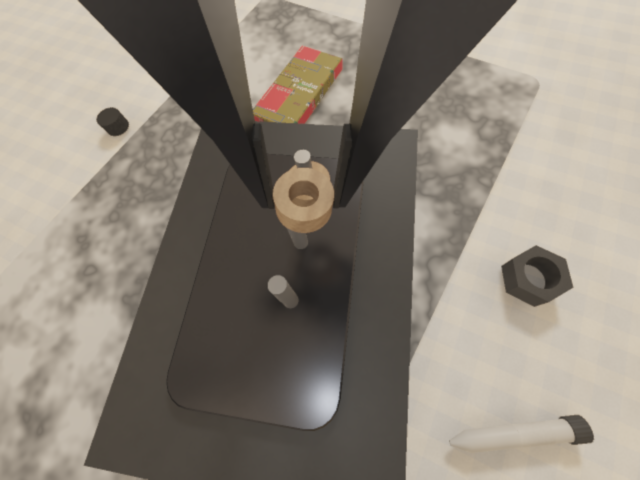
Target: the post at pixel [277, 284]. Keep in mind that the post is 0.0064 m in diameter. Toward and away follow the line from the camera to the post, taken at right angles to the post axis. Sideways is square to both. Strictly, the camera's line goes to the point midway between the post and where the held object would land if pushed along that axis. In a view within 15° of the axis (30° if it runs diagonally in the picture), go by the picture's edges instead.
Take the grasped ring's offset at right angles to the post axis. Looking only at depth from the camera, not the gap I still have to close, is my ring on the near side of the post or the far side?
It's on the far side.

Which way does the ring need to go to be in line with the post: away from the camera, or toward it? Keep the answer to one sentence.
It needs to go toward the camera.

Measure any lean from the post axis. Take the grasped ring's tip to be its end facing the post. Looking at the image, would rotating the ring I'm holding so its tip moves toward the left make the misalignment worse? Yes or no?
Yes

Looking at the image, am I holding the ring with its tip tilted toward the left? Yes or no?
Yes

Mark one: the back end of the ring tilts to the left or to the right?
right

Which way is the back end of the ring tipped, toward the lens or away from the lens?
Toward the lens

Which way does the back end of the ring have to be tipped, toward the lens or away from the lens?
Away from the lens

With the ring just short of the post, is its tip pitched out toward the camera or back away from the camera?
Back away from the camera

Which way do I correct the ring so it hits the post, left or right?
left
